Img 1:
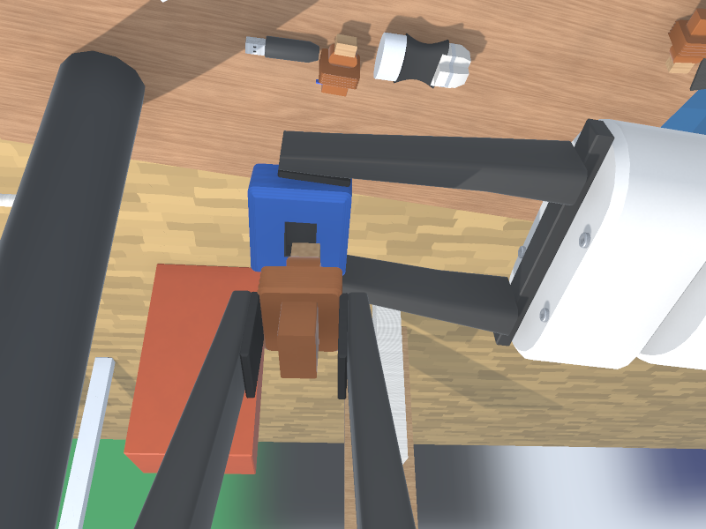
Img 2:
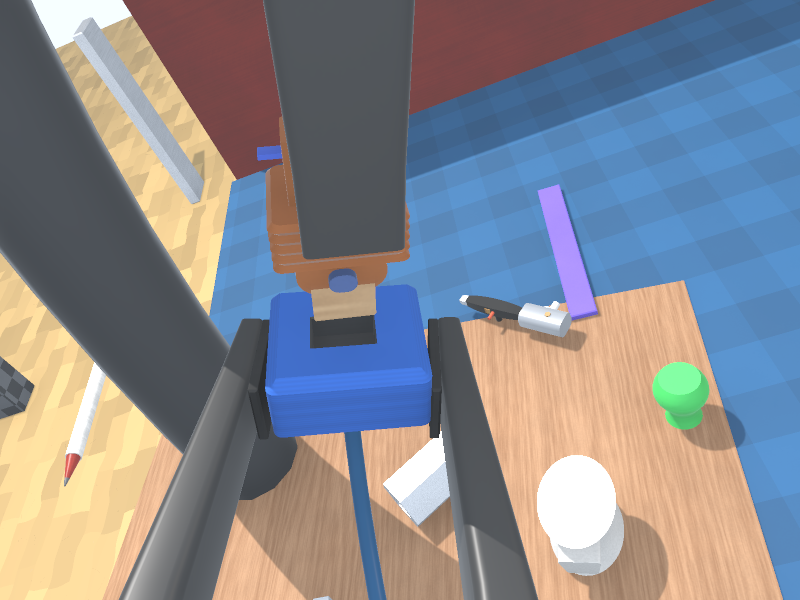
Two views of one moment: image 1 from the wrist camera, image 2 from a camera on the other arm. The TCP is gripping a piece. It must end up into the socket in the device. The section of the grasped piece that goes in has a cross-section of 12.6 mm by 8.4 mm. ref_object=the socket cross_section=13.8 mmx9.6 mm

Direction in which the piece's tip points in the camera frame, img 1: [0.00, -0.65, 0.76]
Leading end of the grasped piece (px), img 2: (343, 305)
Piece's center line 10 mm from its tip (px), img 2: (340, 267)
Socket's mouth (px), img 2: (342, 329)
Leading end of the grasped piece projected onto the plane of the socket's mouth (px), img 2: (346, 338)
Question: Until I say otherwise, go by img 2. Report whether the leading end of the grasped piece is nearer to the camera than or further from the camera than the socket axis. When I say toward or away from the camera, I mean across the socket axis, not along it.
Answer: Nearer
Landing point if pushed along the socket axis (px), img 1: (308, 239)
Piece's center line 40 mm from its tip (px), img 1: (297, 356)
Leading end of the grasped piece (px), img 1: (306, 258)
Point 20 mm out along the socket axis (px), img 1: (295, 282)
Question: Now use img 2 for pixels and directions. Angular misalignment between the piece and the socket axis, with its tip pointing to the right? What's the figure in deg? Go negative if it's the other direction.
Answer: 0.0
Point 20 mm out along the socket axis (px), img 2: (336, 257)
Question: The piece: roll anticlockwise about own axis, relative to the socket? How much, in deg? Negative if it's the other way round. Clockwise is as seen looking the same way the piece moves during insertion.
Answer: 3.3
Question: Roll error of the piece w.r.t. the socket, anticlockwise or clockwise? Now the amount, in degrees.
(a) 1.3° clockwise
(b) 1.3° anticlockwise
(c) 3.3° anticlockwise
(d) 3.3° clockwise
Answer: c
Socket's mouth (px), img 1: (300, 240)
